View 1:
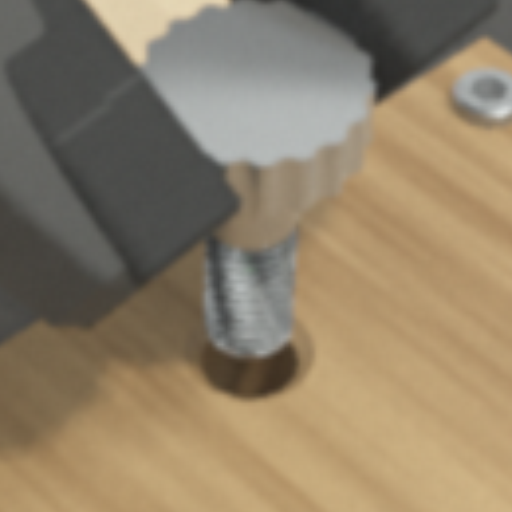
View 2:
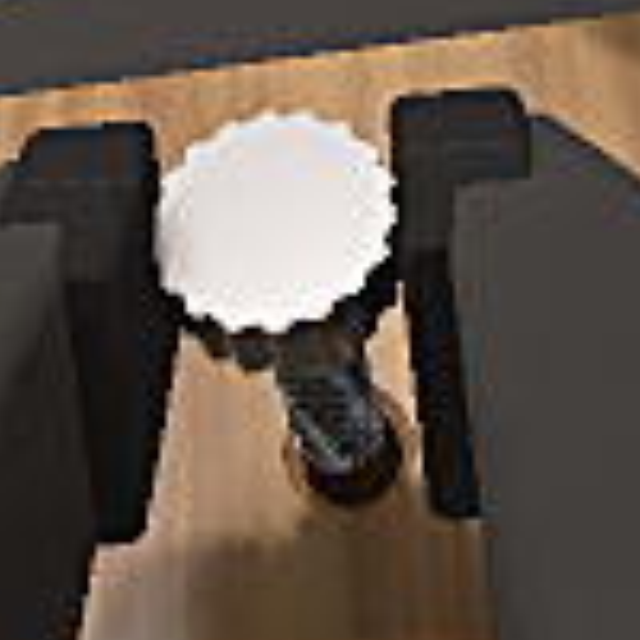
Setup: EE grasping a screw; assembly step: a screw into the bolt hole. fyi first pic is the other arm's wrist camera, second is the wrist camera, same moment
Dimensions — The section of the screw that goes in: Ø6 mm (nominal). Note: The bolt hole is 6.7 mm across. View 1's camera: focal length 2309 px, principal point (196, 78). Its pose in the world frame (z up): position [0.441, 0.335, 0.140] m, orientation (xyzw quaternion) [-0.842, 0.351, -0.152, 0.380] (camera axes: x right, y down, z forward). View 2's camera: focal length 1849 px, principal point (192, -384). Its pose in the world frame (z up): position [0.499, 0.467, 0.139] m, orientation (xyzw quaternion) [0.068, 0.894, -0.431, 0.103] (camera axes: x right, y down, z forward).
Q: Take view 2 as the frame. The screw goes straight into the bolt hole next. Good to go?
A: Yes. It's lined up and straight, so guide it straight in.
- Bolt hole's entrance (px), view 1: (249, 351)
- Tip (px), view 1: (249, 324)
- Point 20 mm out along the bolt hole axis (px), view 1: (250, 134)
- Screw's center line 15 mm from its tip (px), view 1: (252, 169)
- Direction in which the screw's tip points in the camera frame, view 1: [0.00, 0.72, 0.70]
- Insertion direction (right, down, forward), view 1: [0.01, 0.75, 0.67]
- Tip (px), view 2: (341, 428)
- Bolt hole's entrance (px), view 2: (348, 448)
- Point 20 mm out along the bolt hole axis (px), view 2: (282, 282)
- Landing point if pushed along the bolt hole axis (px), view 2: (349, 448)
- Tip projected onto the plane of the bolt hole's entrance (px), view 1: (249, 351)
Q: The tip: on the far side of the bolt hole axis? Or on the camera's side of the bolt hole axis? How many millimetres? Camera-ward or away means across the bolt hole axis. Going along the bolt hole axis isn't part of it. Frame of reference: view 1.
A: 0.0 mm
